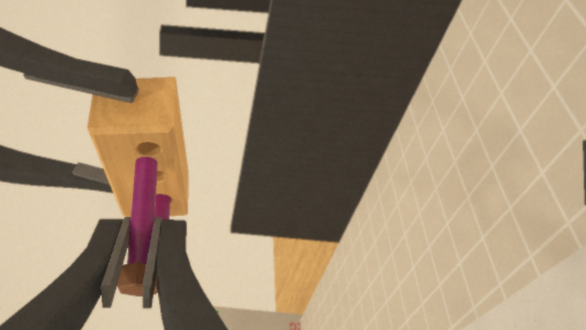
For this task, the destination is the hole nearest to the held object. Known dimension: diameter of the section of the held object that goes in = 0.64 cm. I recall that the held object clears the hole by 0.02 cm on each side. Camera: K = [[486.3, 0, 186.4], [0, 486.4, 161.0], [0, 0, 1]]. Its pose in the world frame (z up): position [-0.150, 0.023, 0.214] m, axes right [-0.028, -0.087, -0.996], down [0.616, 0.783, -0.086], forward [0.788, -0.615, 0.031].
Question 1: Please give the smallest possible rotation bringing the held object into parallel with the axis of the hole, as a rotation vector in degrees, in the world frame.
[0, 0, 3]
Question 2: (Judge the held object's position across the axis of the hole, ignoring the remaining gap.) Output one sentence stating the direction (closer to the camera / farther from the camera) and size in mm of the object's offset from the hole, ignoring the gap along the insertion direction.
The object is 1.2 mm farther from the camera.
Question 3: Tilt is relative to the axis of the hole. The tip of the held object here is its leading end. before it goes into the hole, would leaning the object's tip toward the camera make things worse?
yes
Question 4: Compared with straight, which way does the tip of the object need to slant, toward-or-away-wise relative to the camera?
Away from the camera
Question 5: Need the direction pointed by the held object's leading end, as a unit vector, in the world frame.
[-0.14, -0.99, 0.07]
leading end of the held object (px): (146, 162)
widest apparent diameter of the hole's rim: 24 px
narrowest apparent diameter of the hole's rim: 13 px
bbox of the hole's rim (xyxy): [136, 143, 160, 156]
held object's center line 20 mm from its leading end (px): (142, 227)
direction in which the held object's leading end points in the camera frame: [0.02, -0.86, 0.50]
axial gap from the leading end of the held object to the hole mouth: 3.5 mm
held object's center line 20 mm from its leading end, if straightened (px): (141, 226)
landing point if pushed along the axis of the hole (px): (147, 152)
